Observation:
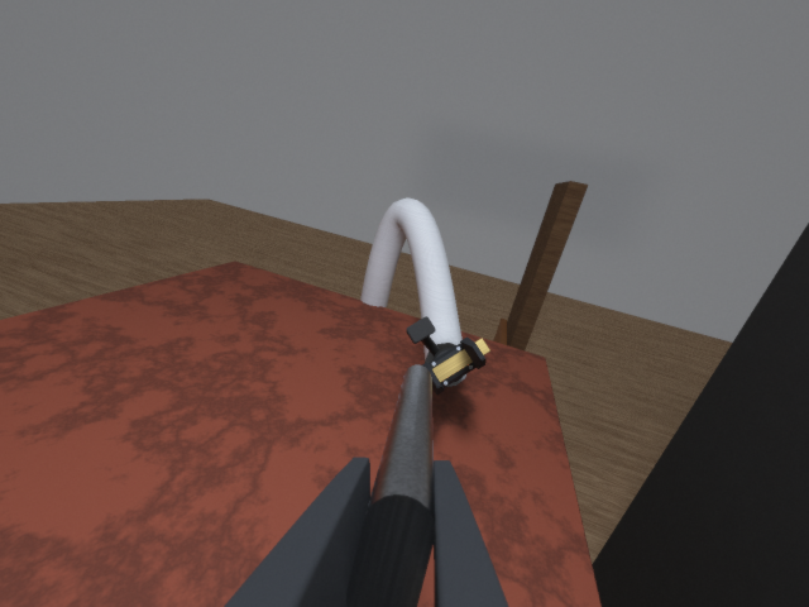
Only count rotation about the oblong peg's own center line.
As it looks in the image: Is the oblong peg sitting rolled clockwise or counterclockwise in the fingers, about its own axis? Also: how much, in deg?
Clockwise, 14°
